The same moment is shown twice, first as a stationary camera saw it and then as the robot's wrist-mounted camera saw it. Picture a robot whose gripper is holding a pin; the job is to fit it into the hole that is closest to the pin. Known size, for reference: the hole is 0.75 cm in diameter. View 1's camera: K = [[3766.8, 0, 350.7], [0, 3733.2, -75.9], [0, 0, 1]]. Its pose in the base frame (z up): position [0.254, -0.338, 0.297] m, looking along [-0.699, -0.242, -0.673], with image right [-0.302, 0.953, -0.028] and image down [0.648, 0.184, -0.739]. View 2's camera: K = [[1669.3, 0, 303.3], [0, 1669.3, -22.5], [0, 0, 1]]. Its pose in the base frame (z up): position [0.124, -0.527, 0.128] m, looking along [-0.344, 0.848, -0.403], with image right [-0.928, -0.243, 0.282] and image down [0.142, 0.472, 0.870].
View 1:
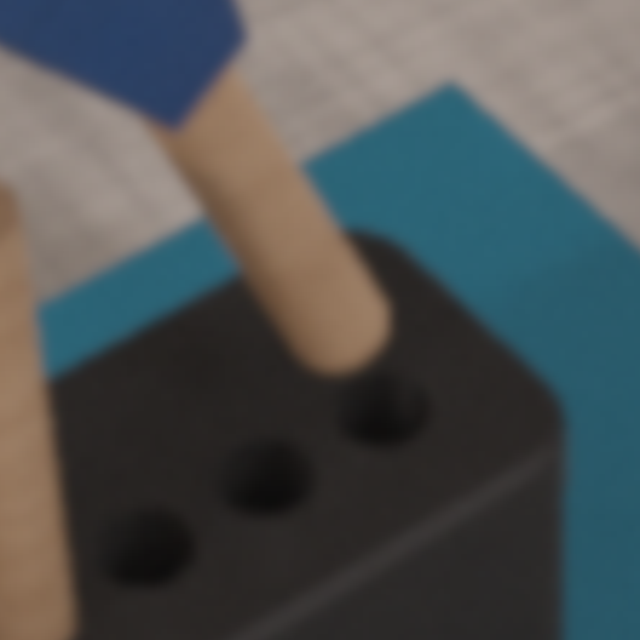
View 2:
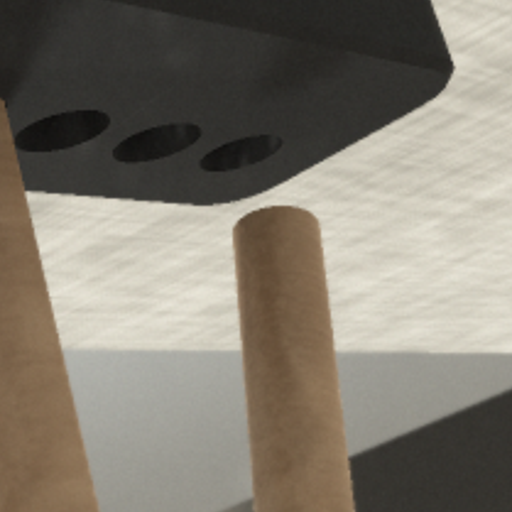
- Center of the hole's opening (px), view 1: x=381, y=409
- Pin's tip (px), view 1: x=340, y=327
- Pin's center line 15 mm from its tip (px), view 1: x=271, y=221
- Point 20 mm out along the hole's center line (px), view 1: x=375, y=226
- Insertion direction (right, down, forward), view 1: [0.03, 0.74, 0.67]
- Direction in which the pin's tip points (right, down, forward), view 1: [0.32, 0.58, 0.75]
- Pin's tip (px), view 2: x=276, y=230
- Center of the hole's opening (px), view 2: x=241, y=153
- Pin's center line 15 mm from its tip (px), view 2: x=292, y=396
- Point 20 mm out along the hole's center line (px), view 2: x=307, y=378
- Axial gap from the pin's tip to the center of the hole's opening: 8 mm
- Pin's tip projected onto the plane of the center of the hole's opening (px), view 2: x=249, y=139
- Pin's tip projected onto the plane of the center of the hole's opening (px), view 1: x=343, y=400
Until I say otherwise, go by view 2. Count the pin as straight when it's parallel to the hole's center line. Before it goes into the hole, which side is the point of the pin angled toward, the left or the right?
It's angled toward the right.
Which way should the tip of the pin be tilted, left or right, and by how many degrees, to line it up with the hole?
Left, 9.2 degrees
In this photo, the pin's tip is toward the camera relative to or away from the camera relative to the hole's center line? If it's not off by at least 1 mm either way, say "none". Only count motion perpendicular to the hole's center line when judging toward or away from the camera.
Toward
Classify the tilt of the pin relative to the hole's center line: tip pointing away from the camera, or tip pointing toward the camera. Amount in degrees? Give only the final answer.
Away, 17.4°
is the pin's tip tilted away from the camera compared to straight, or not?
yes
